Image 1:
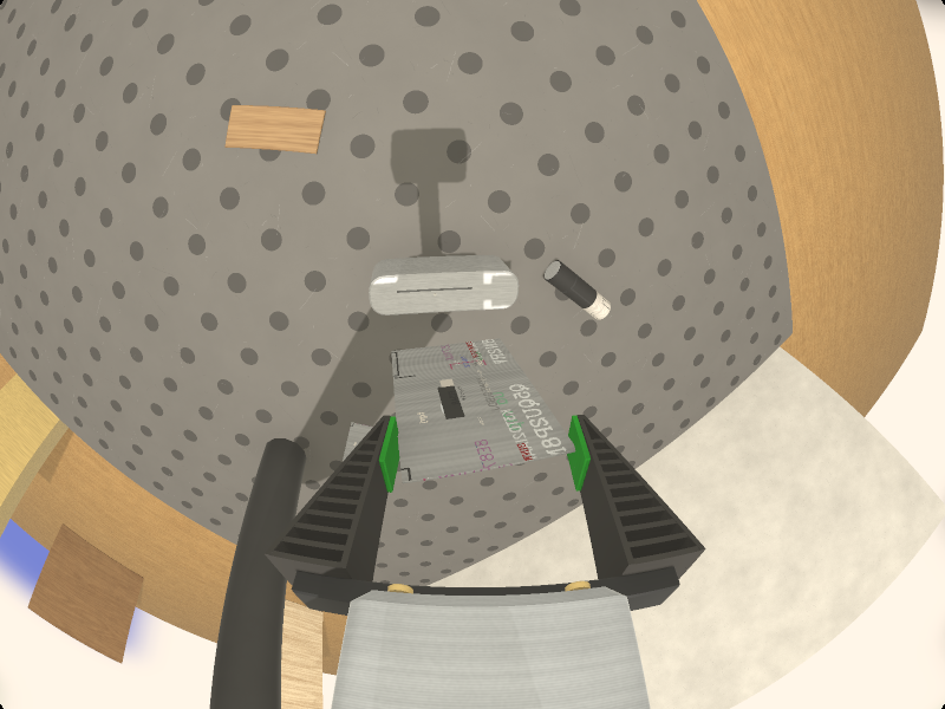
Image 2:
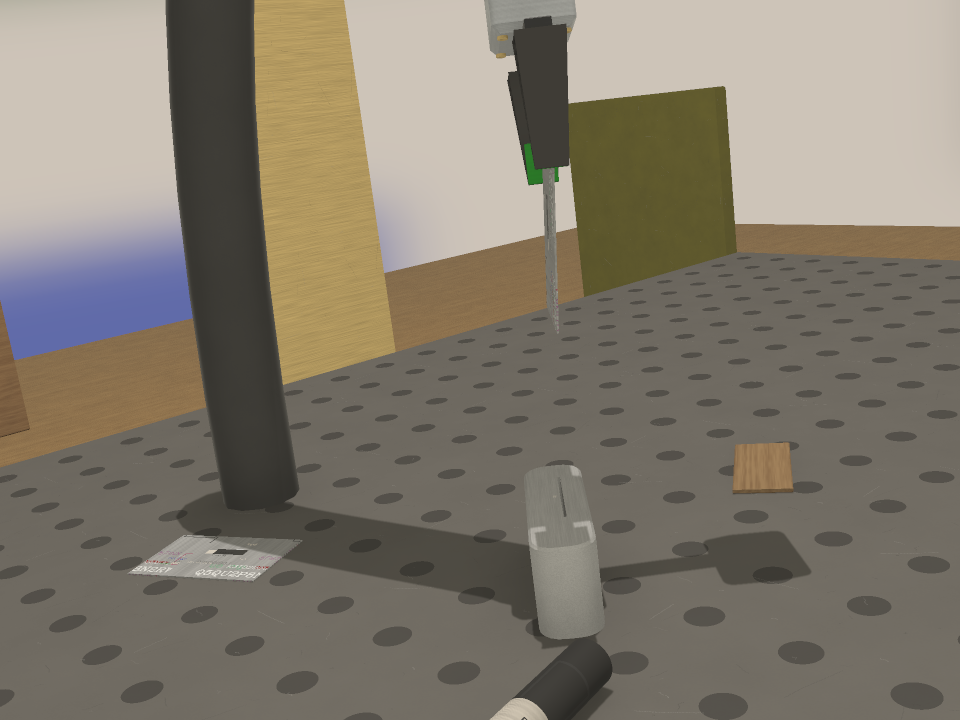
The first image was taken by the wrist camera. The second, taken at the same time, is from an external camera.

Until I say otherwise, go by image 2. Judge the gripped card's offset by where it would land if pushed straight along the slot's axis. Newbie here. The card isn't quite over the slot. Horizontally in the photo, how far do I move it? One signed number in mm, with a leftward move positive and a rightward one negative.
+5.2 mm
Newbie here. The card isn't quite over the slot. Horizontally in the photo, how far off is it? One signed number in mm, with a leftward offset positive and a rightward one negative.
-5.2 mm
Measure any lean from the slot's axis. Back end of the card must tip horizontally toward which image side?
Left
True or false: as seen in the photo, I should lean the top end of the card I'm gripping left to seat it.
True
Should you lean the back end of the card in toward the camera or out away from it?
away
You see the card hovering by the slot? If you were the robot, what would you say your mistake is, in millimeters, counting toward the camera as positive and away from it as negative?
-2.0 mm
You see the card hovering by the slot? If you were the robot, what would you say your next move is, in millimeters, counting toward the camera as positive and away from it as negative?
+2.0 mm
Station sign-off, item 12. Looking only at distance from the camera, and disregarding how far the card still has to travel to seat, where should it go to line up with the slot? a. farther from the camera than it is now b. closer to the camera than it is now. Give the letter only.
b
